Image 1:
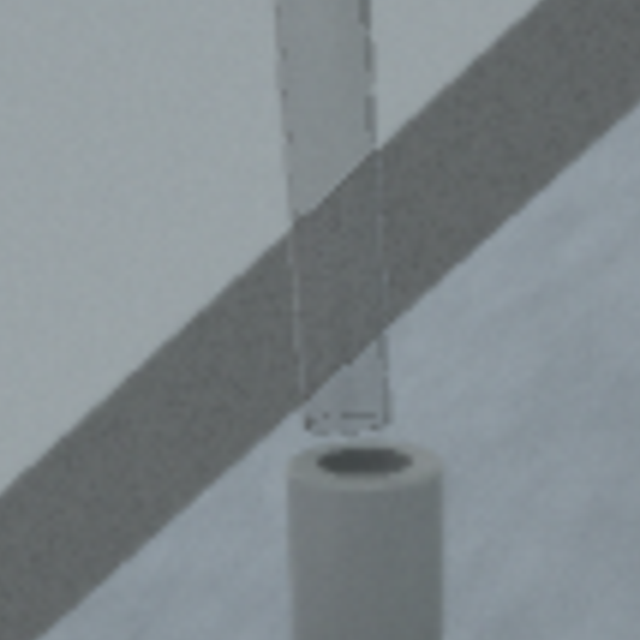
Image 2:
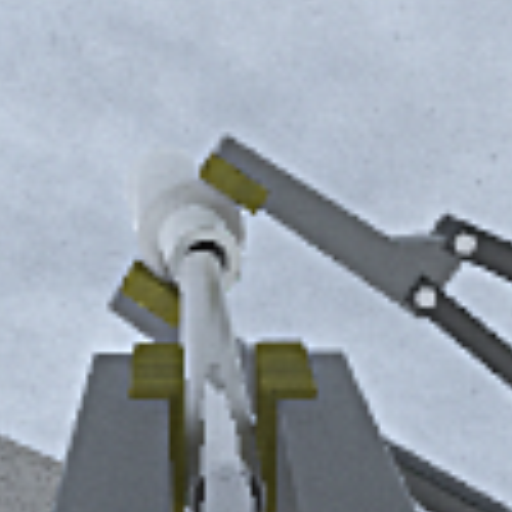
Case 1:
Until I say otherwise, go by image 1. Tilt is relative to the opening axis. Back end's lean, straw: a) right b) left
b
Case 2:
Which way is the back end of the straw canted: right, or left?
It's canted left.
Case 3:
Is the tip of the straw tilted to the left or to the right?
The tip is tilted to the right.
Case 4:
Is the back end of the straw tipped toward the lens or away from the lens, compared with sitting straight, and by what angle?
Away from the lens, 3°
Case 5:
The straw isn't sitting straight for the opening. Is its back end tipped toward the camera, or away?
Away
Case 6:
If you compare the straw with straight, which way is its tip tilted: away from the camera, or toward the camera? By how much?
Toward the camera, 3 degrees
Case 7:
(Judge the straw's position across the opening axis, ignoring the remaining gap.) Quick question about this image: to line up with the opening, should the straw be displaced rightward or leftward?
It should be displaced rightward.
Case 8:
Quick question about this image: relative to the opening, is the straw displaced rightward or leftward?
It's displaced leftward.
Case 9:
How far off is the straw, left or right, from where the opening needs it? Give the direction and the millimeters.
1.6 mm left
